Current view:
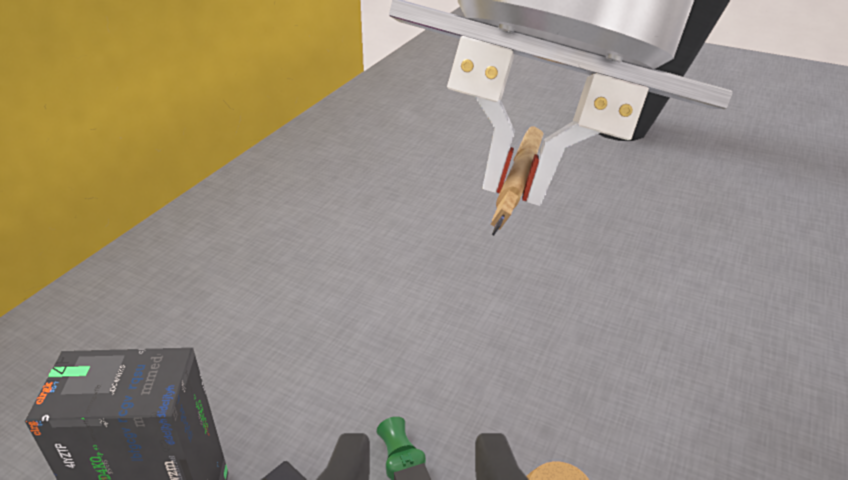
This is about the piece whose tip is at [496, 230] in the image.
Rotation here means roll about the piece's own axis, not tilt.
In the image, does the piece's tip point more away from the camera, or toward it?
Toward

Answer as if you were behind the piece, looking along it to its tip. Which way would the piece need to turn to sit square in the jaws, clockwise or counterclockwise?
Clockwise

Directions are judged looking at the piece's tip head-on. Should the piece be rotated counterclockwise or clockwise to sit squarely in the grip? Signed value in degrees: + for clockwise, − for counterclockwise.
-15

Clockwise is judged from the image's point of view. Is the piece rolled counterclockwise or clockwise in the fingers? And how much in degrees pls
Clockwise, 15 degrees
